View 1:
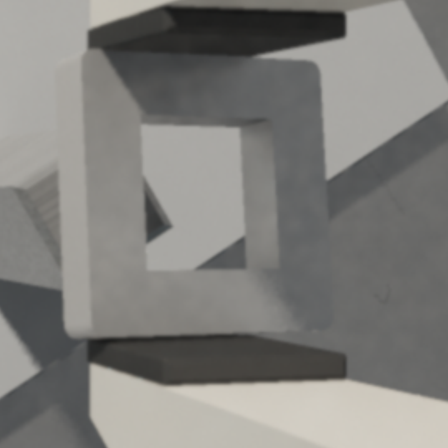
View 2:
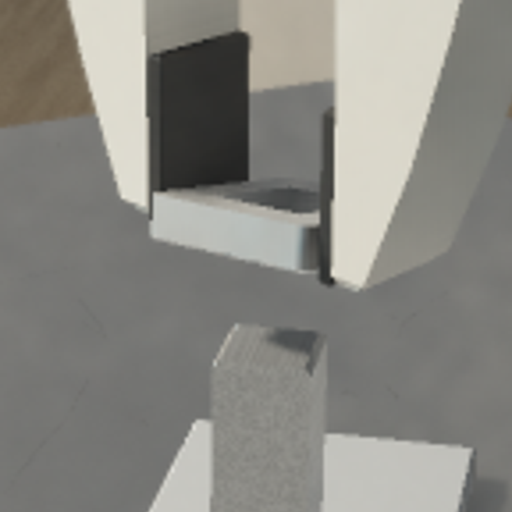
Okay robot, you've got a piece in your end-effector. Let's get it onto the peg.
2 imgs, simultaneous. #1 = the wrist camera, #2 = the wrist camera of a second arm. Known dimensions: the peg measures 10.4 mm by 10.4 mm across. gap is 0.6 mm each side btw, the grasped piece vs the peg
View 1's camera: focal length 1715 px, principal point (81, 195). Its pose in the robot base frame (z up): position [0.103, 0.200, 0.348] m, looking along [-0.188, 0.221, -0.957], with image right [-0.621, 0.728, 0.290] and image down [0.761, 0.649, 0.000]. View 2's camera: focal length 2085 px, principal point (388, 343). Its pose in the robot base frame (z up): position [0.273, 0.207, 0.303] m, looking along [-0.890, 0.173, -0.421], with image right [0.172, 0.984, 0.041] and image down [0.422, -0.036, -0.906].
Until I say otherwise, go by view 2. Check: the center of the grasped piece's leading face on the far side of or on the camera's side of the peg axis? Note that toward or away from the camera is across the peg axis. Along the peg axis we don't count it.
far side

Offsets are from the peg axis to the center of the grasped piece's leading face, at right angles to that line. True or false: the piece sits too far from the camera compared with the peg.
True

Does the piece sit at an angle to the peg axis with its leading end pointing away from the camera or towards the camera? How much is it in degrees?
towards, 11 deg

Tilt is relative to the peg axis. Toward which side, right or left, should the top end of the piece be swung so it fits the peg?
left

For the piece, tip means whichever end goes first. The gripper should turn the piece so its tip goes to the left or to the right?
So the tip goes to the right.

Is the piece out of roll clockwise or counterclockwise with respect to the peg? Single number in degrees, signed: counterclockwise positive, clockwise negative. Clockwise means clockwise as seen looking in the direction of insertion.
-31
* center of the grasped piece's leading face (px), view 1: (179, 199)
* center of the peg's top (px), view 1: (96, 206)
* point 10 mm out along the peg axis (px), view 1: (134, 207)
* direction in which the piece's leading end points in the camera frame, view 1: [-0.45, 0.11, 0.89]
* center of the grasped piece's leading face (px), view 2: (292, 245)
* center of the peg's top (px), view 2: (270, 345)
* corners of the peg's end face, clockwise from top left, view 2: (238, 324), (319, 332), (304, 366), (220, 358)
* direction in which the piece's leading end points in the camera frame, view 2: [-0.07, 0.97, 0.23]
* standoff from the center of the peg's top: 10.1 mm
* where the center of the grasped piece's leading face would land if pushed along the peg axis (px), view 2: (290, 332)
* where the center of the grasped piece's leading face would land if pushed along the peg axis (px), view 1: (138, 199)

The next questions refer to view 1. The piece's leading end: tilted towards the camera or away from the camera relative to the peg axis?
towards

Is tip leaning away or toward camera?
toward
